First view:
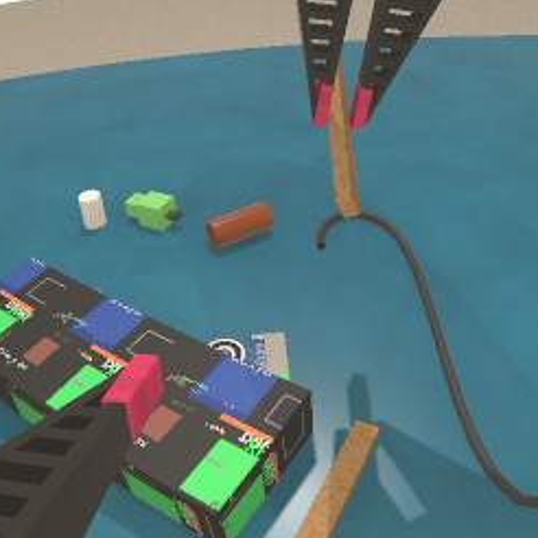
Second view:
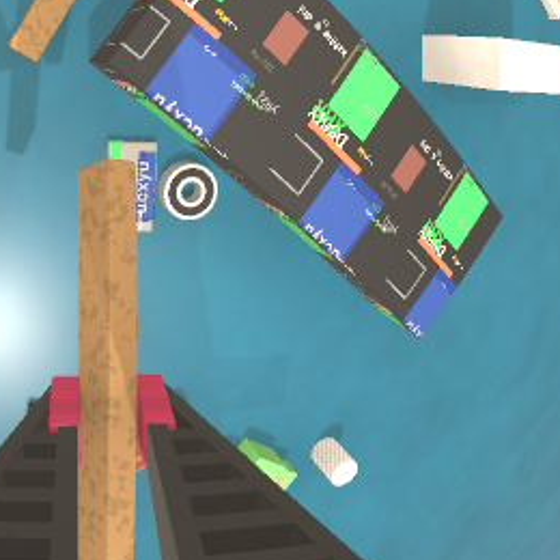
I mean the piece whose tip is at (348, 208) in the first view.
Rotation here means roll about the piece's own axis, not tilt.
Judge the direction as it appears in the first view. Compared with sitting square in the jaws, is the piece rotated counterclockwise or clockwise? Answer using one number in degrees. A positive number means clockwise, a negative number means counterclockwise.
-31
